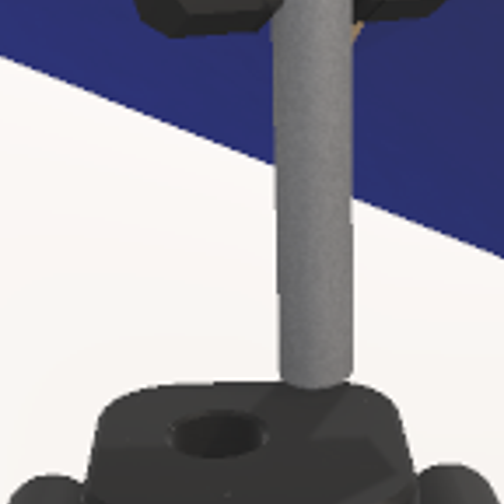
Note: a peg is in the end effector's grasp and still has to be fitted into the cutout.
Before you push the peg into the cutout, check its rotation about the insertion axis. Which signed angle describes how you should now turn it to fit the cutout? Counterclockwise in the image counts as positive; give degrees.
+8°

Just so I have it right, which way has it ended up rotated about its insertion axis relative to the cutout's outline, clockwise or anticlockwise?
Clockwise

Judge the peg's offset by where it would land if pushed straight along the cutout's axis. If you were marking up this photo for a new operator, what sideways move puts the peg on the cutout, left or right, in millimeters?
Left, 7.5 mm

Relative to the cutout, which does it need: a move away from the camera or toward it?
toward
